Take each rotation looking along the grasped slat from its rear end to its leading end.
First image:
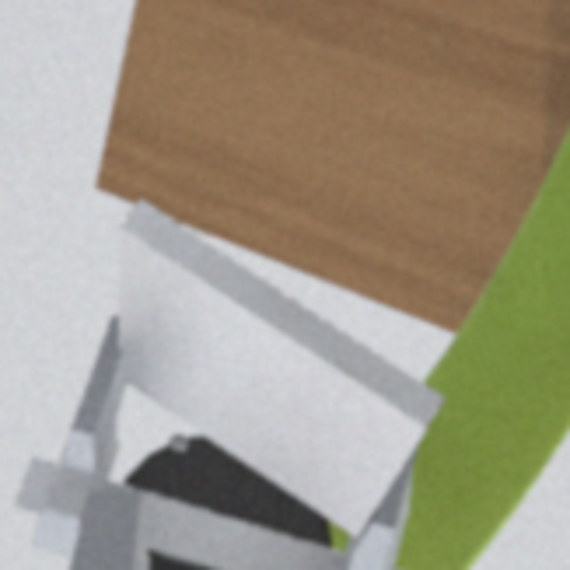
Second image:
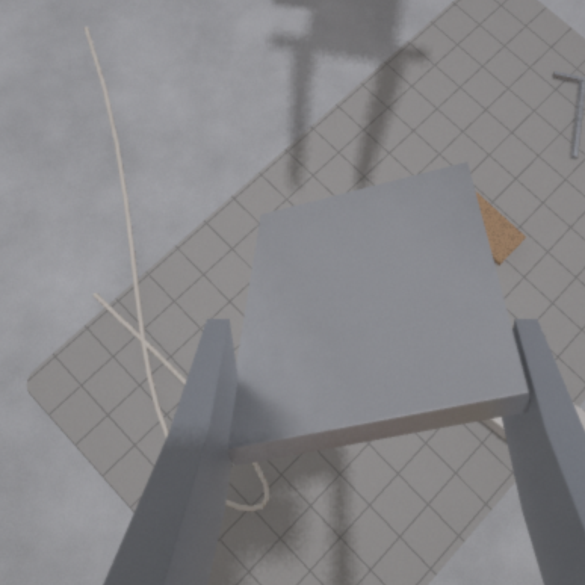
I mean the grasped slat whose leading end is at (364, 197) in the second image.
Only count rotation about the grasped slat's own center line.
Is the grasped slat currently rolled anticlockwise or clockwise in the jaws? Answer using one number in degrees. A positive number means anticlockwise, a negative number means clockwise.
+17
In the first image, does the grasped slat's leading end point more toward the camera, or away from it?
toward
